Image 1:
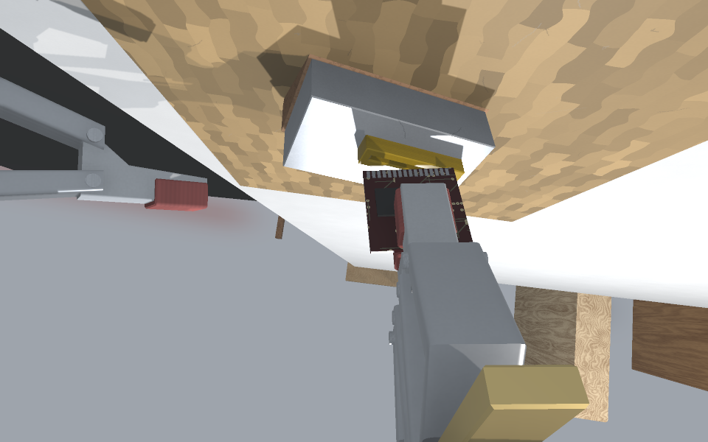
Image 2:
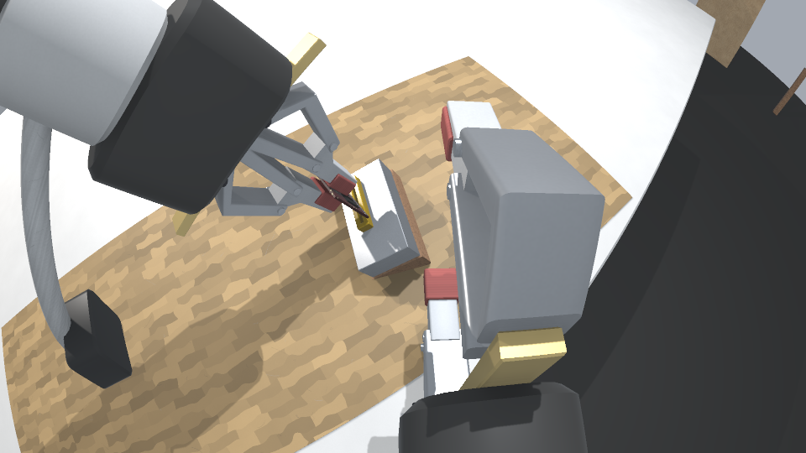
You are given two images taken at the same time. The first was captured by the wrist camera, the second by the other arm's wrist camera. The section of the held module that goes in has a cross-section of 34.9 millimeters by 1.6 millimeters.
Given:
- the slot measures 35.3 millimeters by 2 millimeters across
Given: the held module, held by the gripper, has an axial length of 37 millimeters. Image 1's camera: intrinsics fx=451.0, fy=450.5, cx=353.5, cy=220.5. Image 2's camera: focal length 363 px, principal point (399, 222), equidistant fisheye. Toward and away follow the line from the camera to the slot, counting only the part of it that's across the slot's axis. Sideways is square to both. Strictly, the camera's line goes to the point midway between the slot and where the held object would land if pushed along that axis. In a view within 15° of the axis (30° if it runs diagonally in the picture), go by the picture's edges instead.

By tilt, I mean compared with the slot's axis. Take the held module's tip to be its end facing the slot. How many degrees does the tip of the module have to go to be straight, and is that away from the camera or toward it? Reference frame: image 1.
2°, toward the camera

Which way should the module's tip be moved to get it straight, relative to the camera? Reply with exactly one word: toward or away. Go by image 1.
toward

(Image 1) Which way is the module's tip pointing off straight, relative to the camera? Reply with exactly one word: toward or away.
away

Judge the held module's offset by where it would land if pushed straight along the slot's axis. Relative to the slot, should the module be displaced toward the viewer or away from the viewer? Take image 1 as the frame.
Away from the viewer

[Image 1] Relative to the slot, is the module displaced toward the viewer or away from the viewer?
Toward the viewer

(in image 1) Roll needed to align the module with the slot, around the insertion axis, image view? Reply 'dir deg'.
cw 21

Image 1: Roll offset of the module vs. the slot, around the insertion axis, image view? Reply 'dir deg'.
ccw 21

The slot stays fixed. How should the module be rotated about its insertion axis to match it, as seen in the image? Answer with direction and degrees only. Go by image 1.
clockwise 21 degrees

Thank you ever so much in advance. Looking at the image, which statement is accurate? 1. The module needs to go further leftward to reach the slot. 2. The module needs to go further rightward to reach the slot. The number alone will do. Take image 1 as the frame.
2
